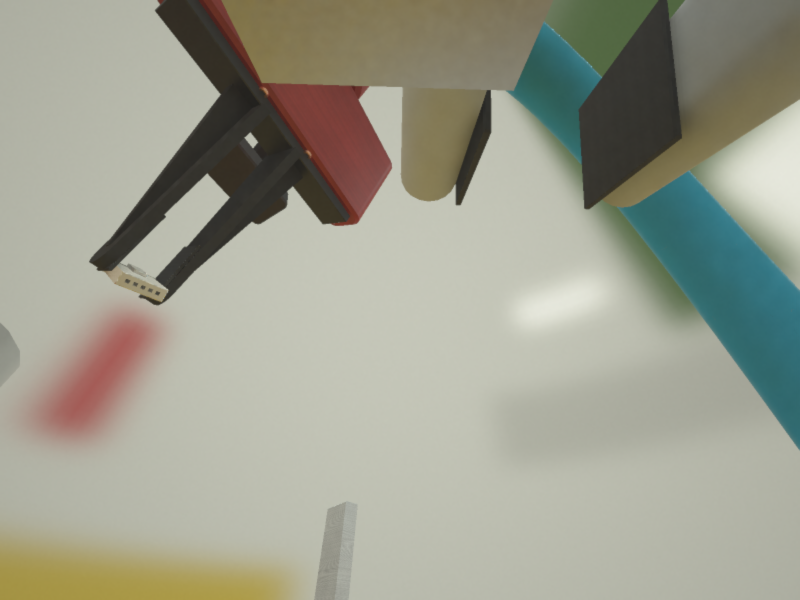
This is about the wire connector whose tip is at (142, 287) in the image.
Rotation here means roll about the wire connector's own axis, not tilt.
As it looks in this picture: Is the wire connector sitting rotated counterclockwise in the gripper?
Yes
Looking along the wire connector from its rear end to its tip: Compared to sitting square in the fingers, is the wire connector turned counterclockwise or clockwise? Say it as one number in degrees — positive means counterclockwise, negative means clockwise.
-13
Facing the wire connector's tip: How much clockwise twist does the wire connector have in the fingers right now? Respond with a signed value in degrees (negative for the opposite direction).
-13
